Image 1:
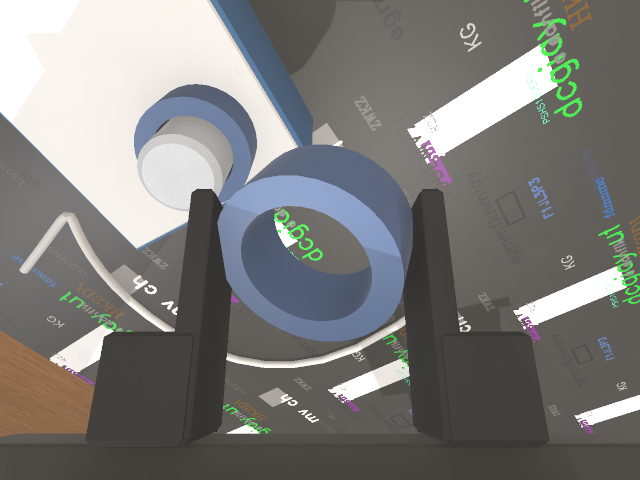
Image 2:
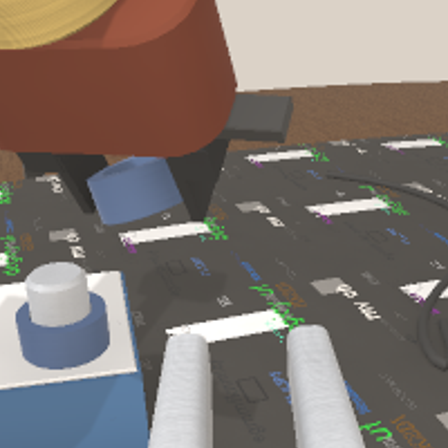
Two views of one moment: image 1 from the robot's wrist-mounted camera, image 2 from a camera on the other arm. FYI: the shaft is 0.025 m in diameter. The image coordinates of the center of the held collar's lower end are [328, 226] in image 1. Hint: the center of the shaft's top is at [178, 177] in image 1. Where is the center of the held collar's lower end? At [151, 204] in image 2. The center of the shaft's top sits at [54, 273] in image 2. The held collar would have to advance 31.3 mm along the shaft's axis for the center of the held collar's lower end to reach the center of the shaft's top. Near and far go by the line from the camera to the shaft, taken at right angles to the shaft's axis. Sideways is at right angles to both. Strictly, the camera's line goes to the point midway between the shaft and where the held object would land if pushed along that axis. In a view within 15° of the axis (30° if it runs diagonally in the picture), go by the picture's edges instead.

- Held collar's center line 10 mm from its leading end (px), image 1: [314, 250]
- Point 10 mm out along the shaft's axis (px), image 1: [167, 193]
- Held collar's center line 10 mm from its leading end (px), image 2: [142, 178]
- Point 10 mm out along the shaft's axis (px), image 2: [51, 250]
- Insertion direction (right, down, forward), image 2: [-0.01, 0.86, 0.51]
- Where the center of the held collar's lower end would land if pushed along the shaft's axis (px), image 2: [157, 281]
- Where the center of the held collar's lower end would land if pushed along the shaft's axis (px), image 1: [326, 169]
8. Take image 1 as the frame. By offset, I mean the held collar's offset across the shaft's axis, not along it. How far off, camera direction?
18.6 mm too close to the camera.
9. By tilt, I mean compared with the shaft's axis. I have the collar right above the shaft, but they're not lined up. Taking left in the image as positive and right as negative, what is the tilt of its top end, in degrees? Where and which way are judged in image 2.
15°
